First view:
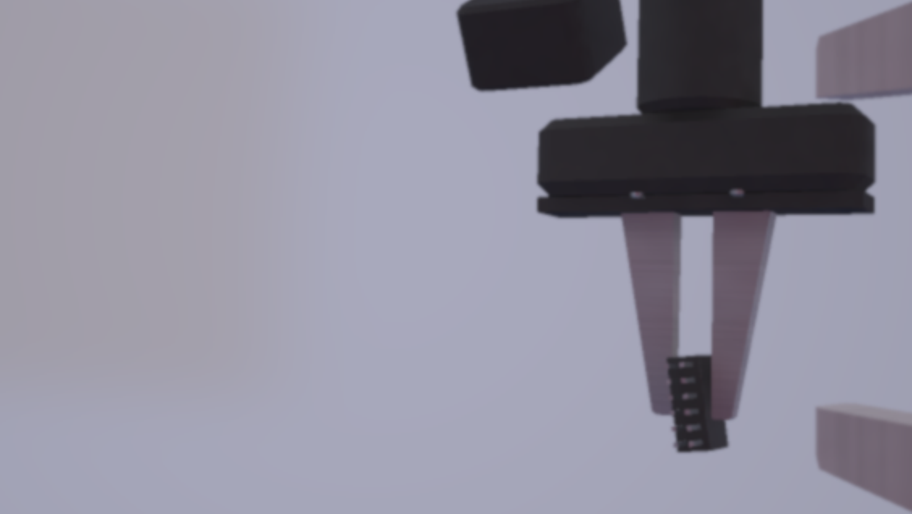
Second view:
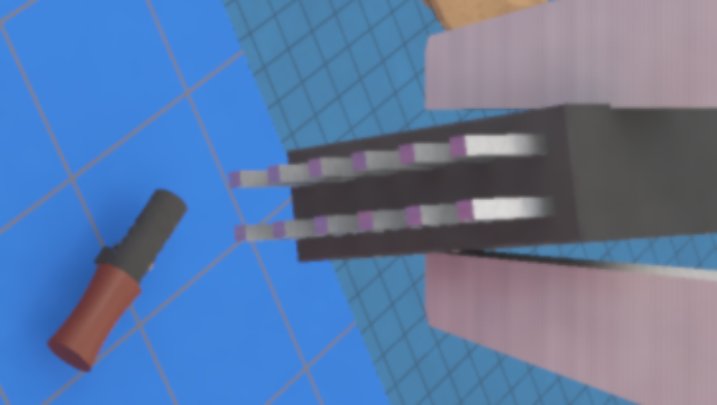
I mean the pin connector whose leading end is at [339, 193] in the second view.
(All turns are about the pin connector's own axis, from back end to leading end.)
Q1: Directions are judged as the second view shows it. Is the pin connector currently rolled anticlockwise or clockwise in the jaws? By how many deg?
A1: 8 degrees anticlockwise
